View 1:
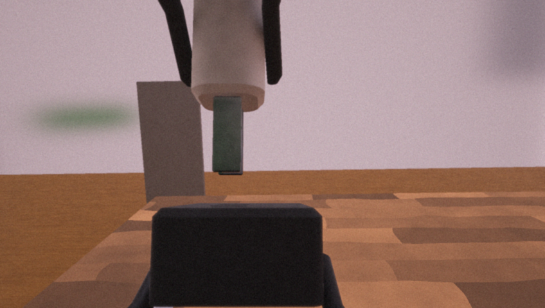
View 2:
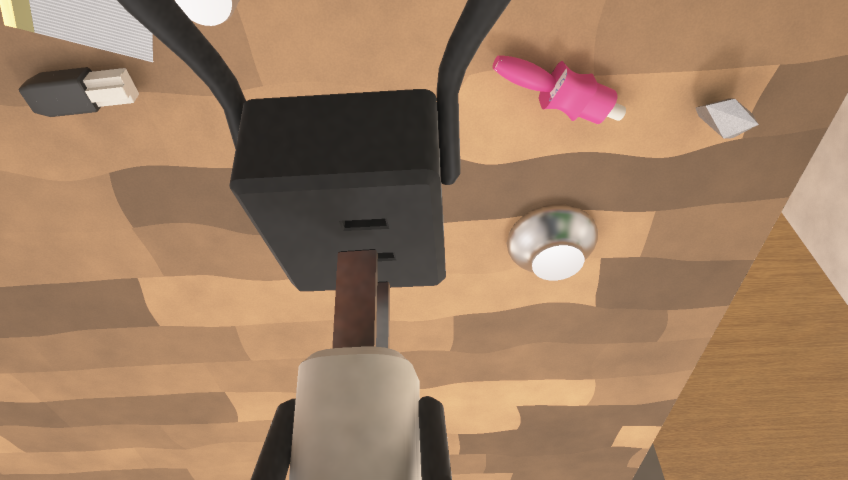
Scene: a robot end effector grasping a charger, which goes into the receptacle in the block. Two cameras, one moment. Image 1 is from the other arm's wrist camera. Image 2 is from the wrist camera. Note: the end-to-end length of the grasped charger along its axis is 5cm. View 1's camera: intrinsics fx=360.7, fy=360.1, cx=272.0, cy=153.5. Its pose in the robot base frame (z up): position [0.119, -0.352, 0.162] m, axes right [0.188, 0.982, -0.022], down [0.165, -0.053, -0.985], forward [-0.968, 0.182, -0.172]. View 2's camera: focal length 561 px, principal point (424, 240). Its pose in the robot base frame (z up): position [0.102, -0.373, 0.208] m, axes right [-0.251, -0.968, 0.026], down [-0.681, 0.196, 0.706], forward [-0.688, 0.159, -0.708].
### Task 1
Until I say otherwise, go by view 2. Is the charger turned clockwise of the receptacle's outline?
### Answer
No.
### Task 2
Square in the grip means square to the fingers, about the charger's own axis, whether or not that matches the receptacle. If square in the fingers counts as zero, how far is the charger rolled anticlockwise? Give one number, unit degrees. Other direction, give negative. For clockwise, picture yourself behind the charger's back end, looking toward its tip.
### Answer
7
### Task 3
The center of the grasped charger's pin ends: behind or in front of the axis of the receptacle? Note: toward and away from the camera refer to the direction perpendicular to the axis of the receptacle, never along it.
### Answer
In front
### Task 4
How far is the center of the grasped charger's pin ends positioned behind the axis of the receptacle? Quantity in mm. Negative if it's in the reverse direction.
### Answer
-4
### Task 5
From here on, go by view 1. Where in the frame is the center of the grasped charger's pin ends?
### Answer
(228, 173)
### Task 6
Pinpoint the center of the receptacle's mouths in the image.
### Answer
(231, 205)
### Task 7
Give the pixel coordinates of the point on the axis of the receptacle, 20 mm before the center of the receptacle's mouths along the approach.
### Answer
(232, 126)
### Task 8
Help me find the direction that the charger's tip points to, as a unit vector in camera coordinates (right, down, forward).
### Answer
[0.00, 0.99, -0.11]
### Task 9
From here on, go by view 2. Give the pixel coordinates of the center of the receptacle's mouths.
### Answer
(369, 242)
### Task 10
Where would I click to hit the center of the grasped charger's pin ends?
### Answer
(365, 268)
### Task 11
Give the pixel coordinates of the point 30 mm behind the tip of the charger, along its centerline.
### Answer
(359, 451)
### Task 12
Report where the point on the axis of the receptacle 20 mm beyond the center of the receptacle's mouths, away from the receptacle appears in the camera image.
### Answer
(366, 345)
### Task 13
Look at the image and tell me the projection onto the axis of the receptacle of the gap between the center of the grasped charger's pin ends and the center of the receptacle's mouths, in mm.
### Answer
8 mm
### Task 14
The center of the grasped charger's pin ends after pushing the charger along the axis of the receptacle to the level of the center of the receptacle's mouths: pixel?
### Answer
(366, 230)
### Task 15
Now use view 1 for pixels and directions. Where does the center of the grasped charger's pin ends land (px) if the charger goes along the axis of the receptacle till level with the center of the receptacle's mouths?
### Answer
(228, 205)
